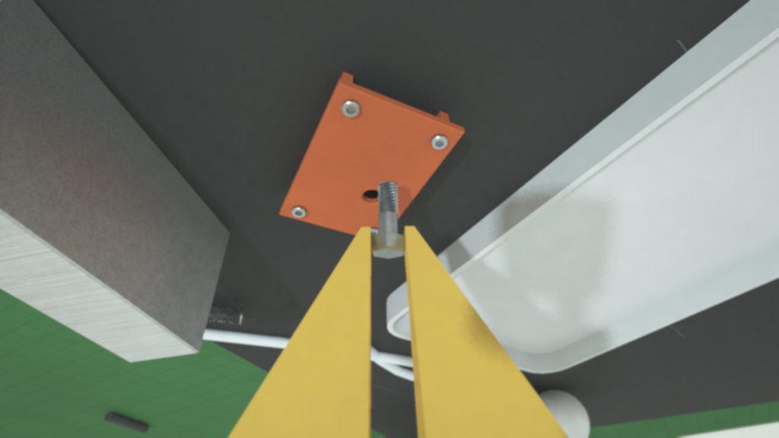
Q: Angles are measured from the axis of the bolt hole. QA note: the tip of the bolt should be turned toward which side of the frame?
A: Left
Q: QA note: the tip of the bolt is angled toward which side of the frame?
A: Right
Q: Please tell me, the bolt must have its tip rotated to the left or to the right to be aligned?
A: To the left.
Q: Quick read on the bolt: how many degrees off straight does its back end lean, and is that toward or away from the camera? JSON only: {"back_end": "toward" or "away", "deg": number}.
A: {"back_end": "away", "deg": 18}
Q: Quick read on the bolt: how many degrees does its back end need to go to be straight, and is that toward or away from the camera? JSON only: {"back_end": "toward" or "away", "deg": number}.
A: {"back_end": "toward", "deg": 18}
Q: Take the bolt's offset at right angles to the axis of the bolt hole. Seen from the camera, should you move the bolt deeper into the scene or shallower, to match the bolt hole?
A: Deeper
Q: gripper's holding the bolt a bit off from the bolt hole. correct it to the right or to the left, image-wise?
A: to the left
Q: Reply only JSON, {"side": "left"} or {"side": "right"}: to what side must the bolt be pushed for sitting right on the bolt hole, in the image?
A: {"side": "left"}
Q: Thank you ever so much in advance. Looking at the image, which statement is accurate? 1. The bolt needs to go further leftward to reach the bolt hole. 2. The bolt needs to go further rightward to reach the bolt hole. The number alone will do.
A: 1
